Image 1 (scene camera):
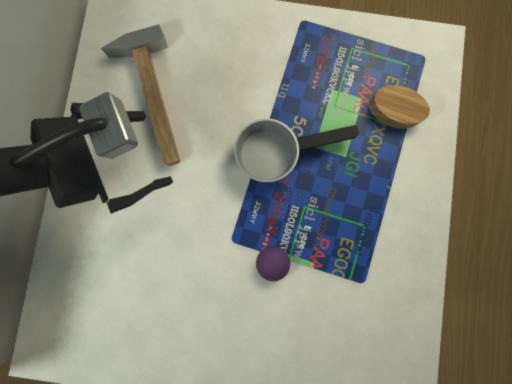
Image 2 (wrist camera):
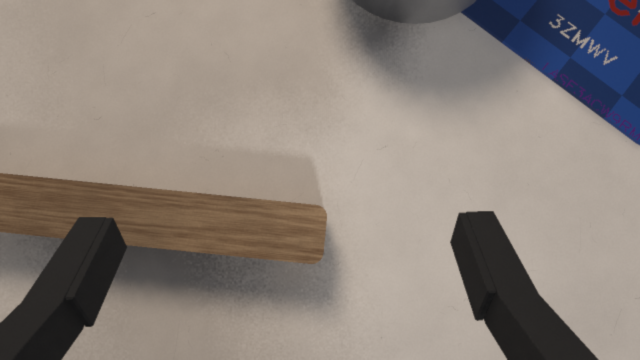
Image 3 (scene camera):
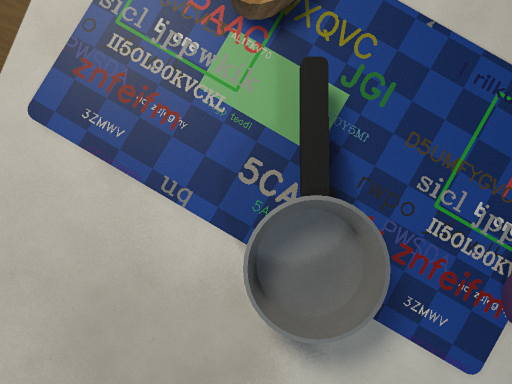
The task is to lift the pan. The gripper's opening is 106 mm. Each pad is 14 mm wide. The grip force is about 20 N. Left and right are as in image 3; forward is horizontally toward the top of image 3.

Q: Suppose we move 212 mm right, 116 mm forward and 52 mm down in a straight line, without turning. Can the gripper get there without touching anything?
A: Yes
